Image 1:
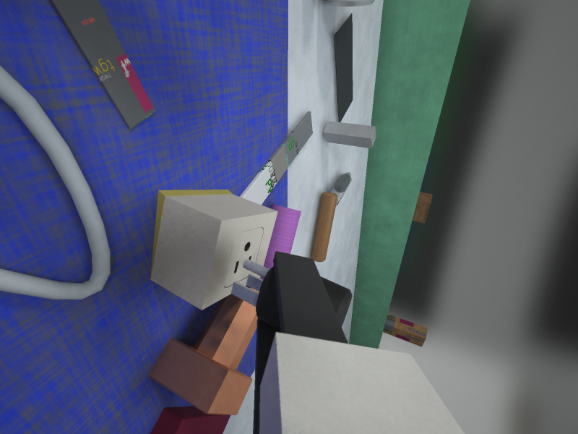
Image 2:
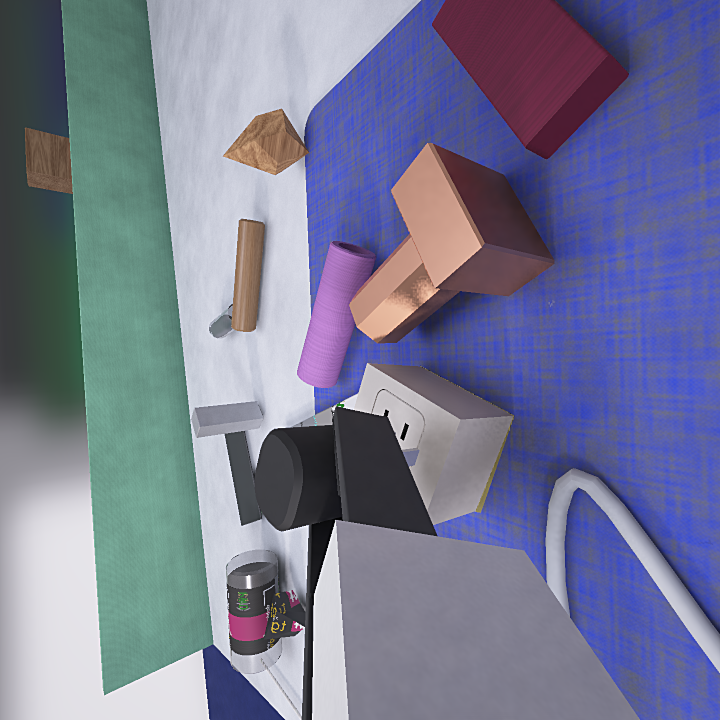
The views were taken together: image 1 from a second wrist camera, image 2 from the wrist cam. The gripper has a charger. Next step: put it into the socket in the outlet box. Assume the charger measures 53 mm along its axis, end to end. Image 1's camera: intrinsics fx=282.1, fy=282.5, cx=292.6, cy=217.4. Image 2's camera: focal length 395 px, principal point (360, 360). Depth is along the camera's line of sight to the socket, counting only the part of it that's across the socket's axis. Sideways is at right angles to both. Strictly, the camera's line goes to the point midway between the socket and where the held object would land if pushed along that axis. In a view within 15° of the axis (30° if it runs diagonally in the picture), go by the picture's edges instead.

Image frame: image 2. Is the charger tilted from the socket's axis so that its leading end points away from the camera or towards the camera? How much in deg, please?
0°

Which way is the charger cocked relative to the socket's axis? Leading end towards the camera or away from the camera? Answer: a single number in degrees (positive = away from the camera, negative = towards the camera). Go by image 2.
0

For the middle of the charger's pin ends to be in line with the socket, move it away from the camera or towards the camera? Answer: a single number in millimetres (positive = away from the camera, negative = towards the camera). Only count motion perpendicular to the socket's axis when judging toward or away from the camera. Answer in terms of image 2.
+15.0

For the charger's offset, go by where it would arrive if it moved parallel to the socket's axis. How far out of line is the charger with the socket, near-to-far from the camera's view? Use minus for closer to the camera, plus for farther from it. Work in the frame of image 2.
-15.0 mm

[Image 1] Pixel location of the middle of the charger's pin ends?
(242, 273)

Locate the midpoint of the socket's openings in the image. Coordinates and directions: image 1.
(245, 256)

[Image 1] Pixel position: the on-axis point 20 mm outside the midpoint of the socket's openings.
(274, 270)

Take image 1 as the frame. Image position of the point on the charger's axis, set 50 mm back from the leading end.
(335, 319)

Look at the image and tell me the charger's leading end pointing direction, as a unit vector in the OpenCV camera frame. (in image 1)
[-0.87, -0.33, 0.36]

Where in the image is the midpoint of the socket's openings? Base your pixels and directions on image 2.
(391, 435)

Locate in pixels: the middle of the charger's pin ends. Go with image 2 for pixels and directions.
(400, 459)

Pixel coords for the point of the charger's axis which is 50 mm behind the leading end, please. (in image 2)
(280, 478)

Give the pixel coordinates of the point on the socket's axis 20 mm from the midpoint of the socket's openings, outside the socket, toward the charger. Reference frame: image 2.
(354, 438)

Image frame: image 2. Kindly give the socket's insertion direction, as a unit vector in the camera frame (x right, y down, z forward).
[0.77, 0.05, 0.64]

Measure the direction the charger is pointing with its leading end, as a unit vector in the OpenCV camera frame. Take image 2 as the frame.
[0.77, 0.05, 0.64]

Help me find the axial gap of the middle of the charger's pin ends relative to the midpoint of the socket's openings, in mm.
11.3 mm

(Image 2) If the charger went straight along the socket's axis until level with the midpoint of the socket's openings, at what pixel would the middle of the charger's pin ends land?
(420, 456)

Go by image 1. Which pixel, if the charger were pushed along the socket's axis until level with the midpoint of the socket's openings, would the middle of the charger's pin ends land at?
(224, 264)
